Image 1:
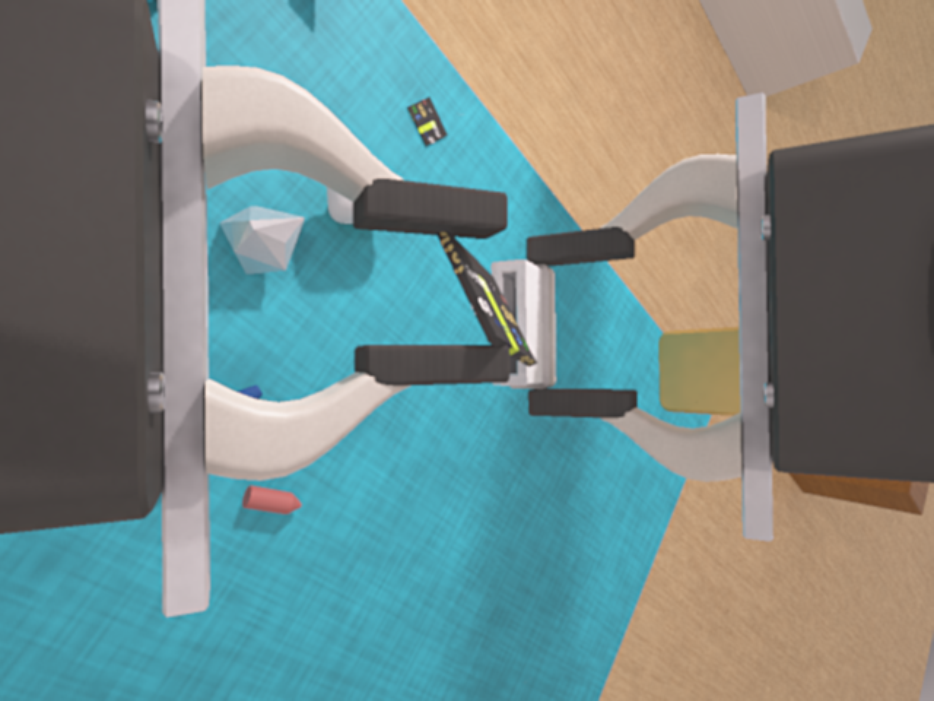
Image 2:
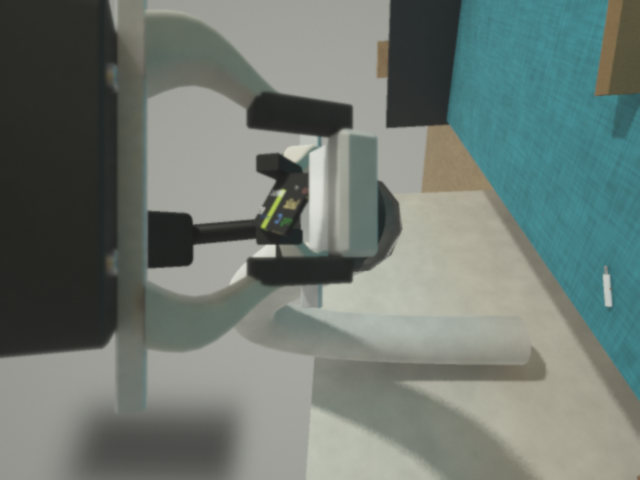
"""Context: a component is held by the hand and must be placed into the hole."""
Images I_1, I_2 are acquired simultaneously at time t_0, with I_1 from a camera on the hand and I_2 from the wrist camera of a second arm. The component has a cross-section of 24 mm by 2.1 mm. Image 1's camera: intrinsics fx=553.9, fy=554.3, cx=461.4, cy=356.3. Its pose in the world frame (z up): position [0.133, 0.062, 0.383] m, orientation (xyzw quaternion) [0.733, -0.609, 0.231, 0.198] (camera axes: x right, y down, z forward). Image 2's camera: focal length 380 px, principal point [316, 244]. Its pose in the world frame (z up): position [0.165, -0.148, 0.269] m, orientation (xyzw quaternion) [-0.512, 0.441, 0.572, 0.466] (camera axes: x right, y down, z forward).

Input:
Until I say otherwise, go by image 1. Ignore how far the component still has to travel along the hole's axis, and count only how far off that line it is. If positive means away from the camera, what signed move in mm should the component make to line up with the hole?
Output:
+3 mm
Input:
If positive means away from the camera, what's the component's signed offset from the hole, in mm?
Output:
-3 mm
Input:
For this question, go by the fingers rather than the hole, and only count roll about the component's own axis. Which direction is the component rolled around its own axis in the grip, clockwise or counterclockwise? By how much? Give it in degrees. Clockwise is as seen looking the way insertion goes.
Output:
28° counterclockwise
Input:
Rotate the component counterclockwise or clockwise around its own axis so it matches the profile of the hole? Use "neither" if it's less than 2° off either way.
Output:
clockwise
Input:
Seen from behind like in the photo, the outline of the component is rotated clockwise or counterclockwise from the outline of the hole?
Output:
counterclockwise
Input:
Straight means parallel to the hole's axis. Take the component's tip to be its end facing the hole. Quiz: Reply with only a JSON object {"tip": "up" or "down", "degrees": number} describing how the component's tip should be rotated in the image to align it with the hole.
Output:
{"tip": "up", "degrees": 9}
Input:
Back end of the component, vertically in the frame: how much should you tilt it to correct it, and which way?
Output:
9°, down
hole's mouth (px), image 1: [509, 322]
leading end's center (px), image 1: [511, 320]
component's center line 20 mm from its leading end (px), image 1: [485, 299]
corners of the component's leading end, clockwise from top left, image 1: [485, 280], [493, 276], [537, 363], [529, 367]
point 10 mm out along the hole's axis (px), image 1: [495, 320]
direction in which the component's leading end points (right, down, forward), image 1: [0.34, 0.16, 0.93]
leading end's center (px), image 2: [303, 204]
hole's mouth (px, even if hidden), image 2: [322, 202]
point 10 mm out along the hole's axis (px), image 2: [309, 204]
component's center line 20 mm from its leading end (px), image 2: [279, 201]
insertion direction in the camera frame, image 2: [0.43, 0.00, -0.90]
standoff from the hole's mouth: 8 mm
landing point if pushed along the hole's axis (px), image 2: [313, 202]
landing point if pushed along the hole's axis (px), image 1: [521, 323]
